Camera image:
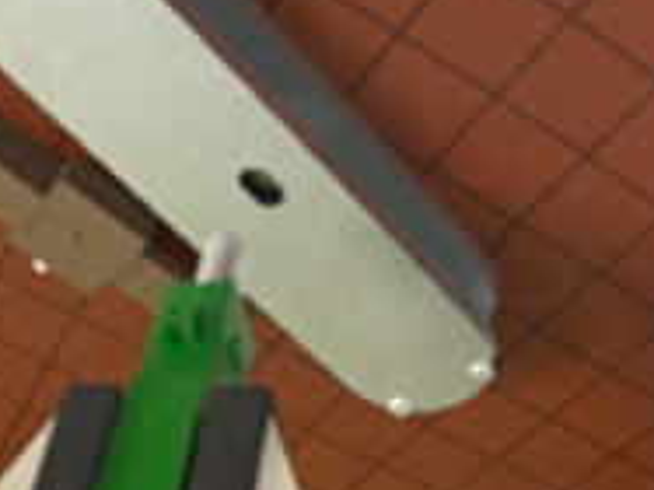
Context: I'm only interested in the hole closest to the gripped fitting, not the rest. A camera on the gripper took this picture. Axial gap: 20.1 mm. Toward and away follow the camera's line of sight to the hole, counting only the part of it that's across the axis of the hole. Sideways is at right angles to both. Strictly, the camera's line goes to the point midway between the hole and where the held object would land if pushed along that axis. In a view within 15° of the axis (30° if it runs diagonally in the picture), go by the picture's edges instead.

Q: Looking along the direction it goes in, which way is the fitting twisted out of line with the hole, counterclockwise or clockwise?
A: It's twisted 30° clockwise out of line.
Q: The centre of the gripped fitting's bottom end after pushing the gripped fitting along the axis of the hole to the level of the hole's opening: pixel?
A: (259, 164)
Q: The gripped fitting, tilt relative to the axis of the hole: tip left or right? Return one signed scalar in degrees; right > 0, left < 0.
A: -2
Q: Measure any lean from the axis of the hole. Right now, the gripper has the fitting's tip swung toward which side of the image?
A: Left
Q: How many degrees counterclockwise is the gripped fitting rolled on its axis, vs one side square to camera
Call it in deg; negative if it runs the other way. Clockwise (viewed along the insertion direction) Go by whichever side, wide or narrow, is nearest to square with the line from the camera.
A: 26
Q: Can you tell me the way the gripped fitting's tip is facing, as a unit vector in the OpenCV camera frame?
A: [0.01, -0.75, 0.66]
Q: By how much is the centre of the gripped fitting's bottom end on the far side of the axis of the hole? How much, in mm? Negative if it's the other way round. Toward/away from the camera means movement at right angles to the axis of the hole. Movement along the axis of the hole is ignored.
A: -4.5
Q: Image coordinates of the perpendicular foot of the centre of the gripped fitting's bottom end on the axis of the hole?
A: (233, 271)
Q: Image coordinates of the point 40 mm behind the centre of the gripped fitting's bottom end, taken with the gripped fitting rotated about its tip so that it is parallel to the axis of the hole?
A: (161, 464)
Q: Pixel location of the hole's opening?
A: (261, 187)
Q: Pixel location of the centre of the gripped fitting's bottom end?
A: (230, 247)
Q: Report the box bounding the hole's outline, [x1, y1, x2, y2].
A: [237, 167, 285, 207]
